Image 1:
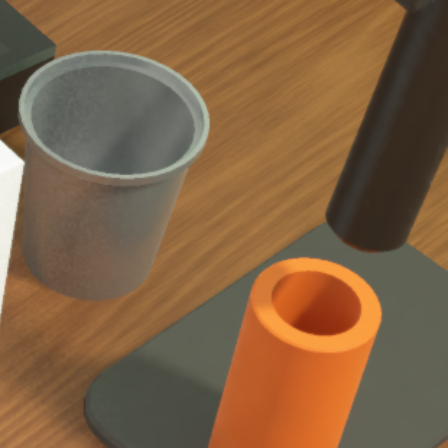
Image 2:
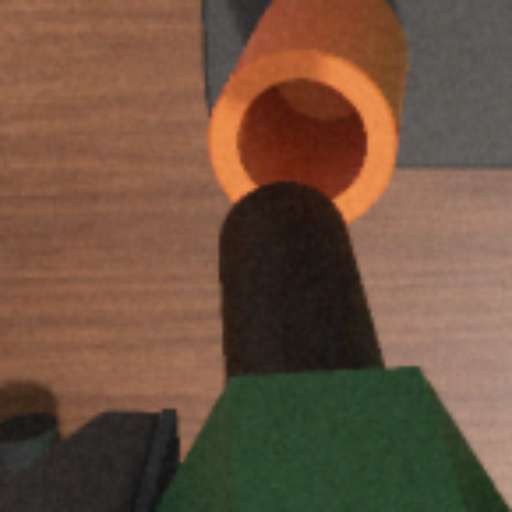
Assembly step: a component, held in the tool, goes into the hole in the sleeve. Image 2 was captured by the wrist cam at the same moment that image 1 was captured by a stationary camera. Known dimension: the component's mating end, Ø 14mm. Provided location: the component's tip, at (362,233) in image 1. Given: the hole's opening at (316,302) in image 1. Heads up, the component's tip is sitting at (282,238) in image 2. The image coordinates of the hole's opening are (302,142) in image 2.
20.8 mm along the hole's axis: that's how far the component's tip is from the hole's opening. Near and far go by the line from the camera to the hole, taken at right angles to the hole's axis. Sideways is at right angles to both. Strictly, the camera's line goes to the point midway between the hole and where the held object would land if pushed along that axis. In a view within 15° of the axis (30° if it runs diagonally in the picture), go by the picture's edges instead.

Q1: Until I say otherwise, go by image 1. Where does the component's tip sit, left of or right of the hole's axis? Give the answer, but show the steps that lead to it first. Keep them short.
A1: Tip at (362,233), hole at (316,302)
Gap along the axis ≈ 20.8 mm
Pushed straight in, it lands at (335,318)
Its miss has a component of 22.9 px right
Scale that way ≈ 5.88 px/mm
Offset = 22.9 / 5.88 = 3.9 mm
Final answer: right

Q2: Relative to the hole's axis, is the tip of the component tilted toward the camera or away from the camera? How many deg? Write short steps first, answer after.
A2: If it were straight, the component would be seen about 48° from end-on
It's seen about 56° from end-on
Its back end leans 56 - 48 = 8° away from the camera, so its tip points toward the camera
Final answer: toward, 8 degrees

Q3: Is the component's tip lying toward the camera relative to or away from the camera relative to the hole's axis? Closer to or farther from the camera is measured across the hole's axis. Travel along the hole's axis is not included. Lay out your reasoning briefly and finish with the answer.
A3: Image 1: tip at (362,233), hole at (316,302)
Image 2: tip at (282,238), hole at (302,142)
Let g be the gap along the axis, d the offset away from image 1's camera, and s the offset to the right in image 1
s ≈ 3.9 mm
In image 1 it looks 13.2 mm out along the axis: 0.71 g + 0.7 d = 13.2
In image 2 it looks 10.3 mm out along the axis: 0.29 g - 0.69 d + 0.66 s = 10.3
Solving: g = 20.9 mm, d = -2.4 mm
Final answer: toward

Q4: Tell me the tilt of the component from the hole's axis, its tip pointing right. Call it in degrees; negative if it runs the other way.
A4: -4
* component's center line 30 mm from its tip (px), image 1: (424,87)
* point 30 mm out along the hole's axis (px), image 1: (355,177)
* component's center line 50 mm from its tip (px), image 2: (316,448)
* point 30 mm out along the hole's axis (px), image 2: (275,226)
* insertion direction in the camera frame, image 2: [0.06, -0.18, 0.98]
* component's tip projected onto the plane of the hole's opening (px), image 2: (300,179)

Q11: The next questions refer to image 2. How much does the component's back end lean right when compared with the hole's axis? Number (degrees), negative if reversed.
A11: 8

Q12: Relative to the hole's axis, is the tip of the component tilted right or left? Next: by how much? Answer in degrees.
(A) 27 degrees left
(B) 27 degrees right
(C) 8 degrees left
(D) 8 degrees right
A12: C
